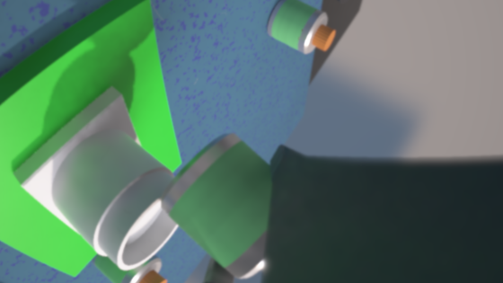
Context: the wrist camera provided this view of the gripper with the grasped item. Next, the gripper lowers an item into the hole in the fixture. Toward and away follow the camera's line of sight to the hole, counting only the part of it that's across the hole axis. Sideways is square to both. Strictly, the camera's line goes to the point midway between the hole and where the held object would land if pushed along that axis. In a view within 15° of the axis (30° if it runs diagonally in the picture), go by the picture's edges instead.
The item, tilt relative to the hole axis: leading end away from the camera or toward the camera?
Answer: toward
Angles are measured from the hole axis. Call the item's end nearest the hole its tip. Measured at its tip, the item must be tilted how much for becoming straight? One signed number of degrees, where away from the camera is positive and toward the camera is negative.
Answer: +11°
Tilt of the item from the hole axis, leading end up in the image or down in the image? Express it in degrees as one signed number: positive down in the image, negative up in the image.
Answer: -7
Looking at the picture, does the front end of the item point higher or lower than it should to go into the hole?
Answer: higher
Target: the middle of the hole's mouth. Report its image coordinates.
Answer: [155, 230]
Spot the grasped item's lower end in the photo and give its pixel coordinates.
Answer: [195, 168]
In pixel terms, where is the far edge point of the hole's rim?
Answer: [169, 235]
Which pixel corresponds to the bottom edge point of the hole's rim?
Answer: [128, 265]
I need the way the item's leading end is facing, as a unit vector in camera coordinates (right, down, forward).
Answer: [-0.75, -0.64, 0.18]
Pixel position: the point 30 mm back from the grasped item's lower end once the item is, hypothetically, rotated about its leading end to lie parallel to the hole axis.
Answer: [262, 214]
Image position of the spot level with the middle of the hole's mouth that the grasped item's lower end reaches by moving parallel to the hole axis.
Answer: [186, 161]
